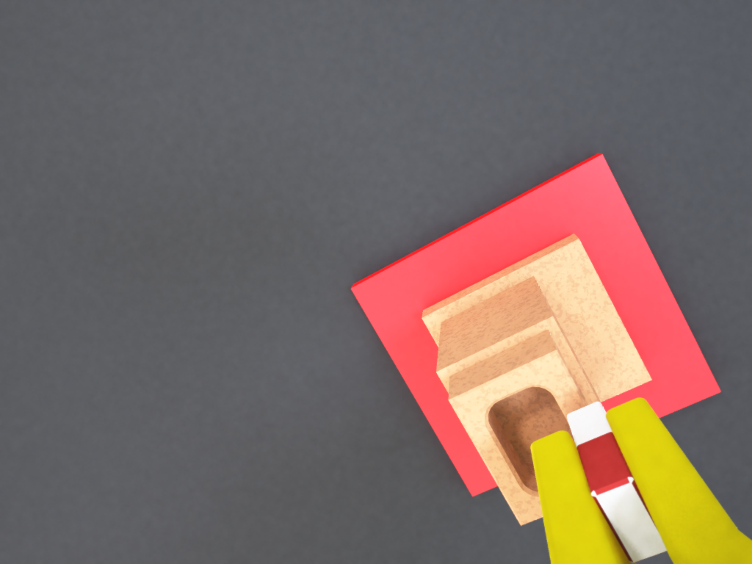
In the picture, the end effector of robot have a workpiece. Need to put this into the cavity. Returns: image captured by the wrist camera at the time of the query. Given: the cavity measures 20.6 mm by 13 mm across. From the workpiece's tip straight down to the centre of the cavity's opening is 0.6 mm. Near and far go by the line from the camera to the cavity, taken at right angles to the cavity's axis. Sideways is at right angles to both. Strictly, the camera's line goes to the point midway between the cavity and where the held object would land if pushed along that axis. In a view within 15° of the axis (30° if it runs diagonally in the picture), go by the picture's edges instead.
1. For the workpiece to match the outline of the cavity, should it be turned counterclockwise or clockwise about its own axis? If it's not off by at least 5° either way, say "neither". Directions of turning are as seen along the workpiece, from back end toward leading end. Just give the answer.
neither

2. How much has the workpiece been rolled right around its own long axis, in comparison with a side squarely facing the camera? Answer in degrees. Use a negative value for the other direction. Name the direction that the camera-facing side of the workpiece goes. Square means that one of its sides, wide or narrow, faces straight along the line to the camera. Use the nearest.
-7

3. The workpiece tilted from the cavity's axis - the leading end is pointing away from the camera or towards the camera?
Towards

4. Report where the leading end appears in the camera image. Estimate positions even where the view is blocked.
(599, 437)

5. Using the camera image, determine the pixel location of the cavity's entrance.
(538, 442)

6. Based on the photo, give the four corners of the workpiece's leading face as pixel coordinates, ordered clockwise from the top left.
(569, 414), (597, 402), (628, 459), (600, 470)

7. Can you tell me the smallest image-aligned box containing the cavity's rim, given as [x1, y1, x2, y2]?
[488, 388, 588, 493]

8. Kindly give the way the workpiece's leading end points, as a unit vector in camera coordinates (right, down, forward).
[0.13, -0.30, 0.94]

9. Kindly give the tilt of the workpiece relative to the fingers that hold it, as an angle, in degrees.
11°

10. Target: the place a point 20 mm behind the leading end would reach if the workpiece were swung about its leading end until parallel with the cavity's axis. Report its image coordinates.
(626, 499)

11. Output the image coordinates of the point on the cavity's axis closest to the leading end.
(538, 443)
